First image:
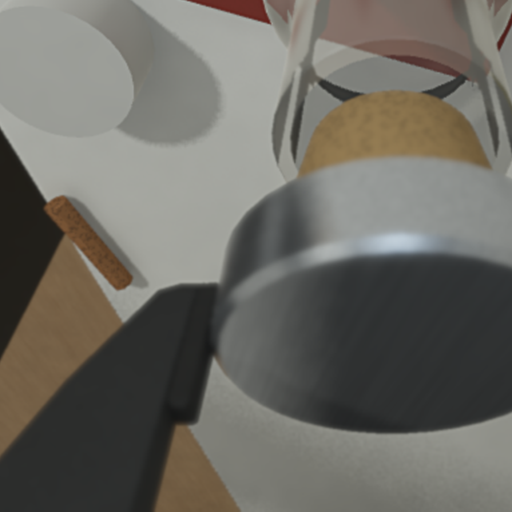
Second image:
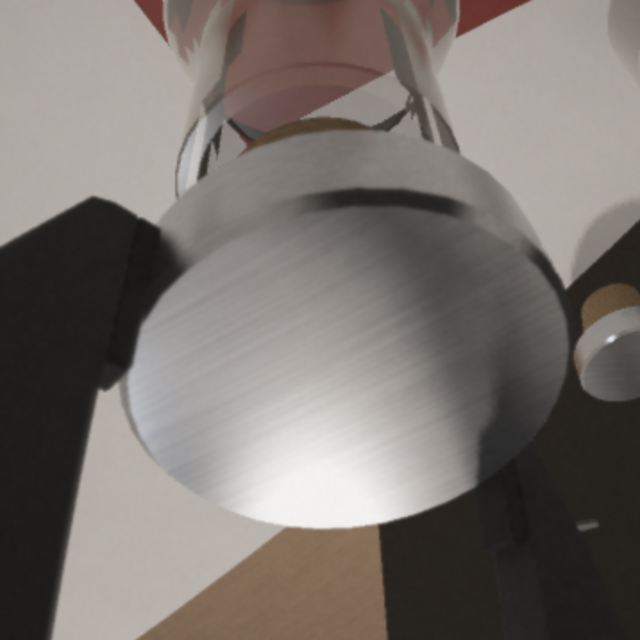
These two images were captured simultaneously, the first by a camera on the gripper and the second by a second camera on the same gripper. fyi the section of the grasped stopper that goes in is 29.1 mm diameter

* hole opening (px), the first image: (394, 147)
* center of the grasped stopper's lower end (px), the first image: (393, 157)
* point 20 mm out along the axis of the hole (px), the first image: (397, 248)
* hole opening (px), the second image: (320, 193)
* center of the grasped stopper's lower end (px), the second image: (320, 208)
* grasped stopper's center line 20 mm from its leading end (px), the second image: (339, 315)
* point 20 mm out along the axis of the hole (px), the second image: (325, 310)
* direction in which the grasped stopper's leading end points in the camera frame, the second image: [-0.09, -0.54, 0.84]
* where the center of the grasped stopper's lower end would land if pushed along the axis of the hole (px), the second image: (320, 195)
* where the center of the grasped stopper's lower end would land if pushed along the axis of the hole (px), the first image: (393, 146)
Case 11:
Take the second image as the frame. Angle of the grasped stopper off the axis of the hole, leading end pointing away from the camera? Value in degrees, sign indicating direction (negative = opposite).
+5
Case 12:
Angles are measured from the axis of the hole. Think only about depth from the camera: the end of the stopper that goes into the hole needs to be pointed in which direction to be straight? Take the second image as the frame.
Toward the camera
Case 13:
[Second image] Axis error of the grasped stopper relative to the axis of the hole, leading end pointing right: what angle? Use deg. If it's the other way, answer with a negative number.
-4
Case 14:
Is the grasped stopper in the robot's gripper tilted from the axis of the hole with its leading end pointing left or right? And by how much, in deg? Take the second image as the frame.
4° left
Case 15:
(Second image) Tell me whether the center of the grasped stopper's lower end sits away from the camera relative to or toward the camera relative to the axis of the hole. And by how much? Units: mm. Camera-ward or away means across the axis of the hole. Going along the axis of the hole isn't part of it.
0.3 mm away
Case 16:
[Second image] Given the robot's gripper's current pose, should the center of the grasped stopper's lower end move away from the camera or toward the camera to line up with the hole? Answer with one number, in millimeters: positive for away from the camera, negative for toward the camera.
-0.3
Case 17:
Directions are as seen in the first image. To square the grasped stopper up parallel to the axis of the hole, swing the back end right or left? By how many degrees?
0°
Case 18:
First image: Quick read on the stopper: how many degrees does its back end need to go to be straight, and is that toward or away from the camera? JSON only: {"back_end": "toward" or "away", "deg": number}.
{"back_end": "toward", "deg": 7}
